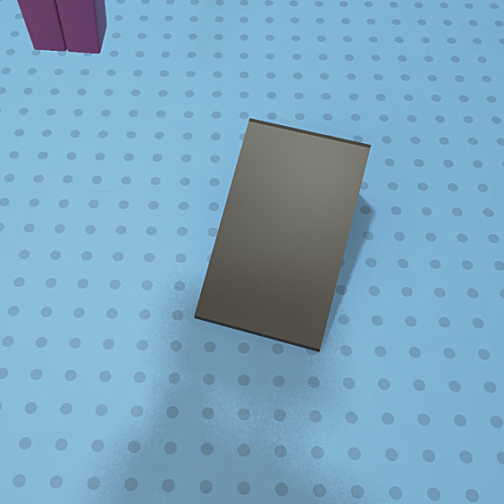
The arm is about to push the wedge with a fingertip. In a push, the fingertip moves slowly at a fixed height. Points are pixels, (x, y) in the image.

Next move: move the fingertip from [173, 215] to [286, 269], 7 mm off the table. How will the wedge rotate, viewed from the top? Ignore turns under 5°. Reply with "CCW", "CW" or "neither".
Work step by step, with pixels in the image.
In the image, it goes mostly right.
The center of mass is at [288, 215]. Projected to the push's height, it's at [287, 220].
The push's line passes below the center of mass.
Pushing right, below the center of mass, turns it counterclockwise.
Answer: CCW
